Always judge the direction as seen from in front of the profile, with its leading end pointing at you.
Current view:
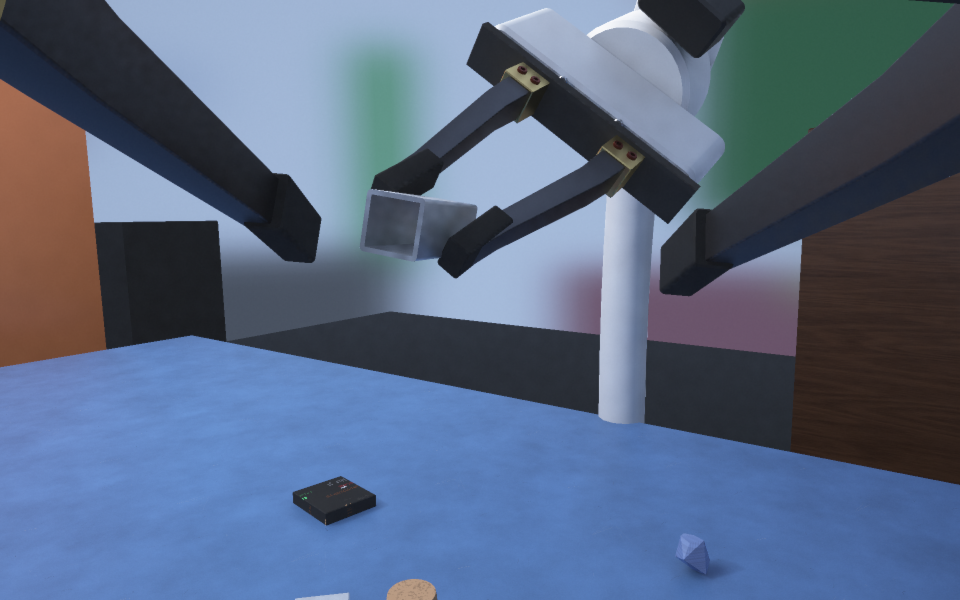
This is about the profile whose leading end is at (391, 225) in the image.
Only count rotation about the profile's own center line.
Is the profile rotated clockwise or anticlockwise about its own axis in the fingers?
Anticlockwise

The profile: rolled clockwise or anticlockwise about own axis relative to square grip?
Anticlockwise
